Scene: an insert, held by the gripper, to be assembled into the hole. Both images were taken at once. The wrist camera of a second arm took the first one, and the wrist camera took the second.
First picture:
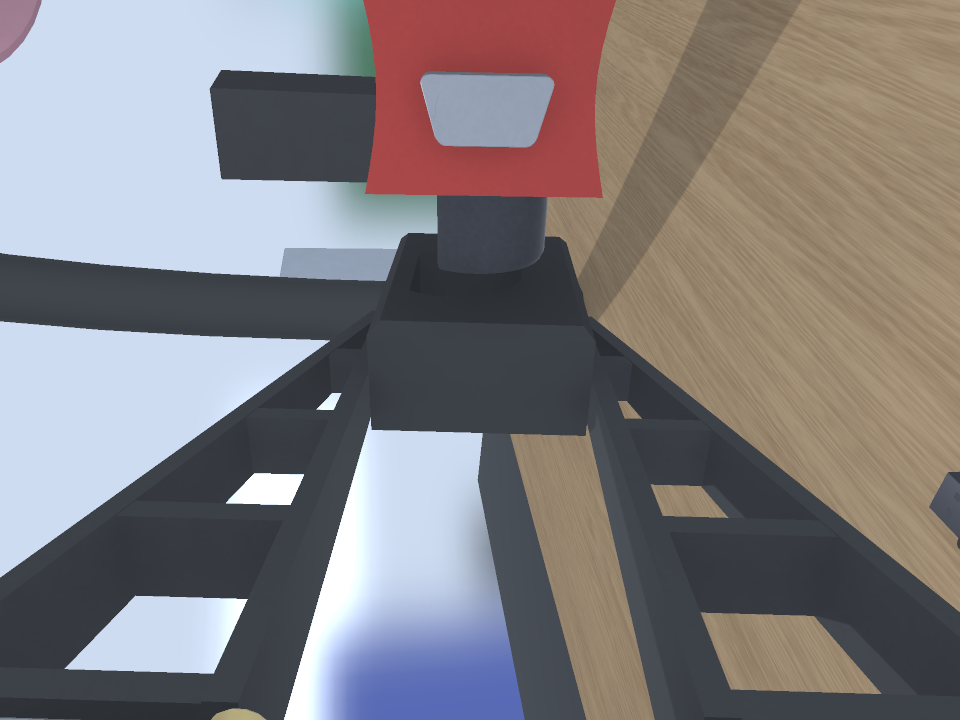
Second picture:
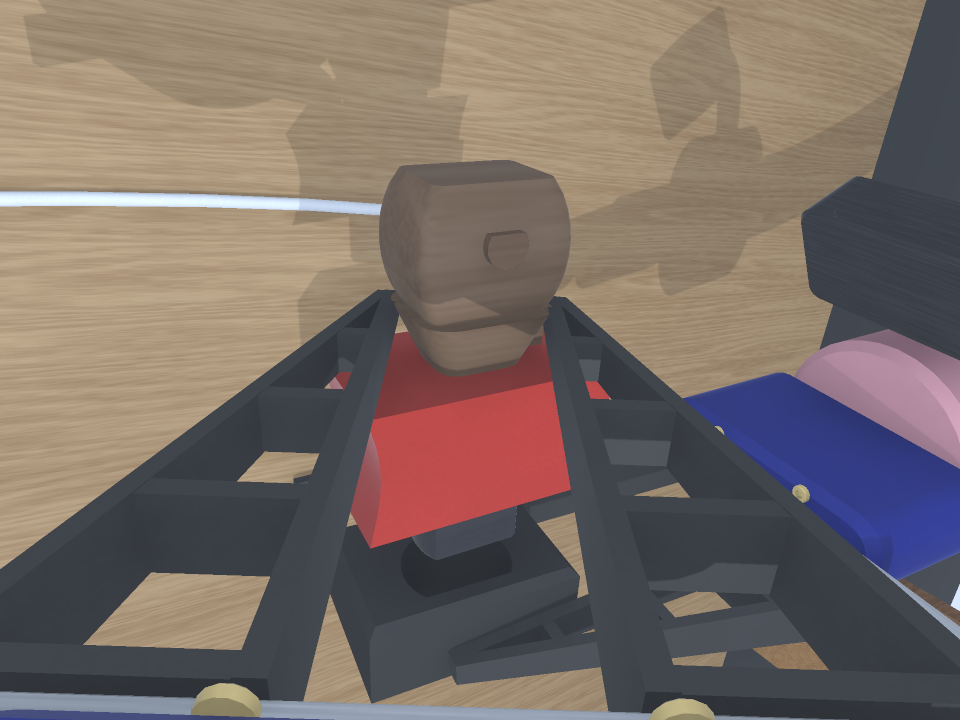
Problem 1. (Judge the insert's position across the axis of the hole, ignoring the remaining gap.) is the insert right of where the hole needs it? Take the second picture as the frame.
yes
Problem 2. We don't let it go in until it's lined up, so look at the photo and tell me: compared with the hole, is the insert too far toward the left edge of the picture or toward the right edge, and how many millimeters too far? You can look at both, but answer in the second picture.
Toward the right edge, 1.1 mm
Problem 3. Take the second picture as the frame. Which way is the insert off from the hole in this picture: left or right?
right
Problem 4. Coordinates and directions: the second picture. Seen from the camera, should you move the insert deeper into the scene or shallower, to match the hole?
Shallower
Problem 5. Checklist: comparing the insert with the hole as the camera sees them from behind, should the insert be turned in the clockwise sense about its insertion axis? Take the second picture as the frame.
Yes
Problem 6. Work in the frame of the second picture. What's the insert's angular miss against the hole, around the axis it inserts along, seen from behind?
2 degrees counterclockwise
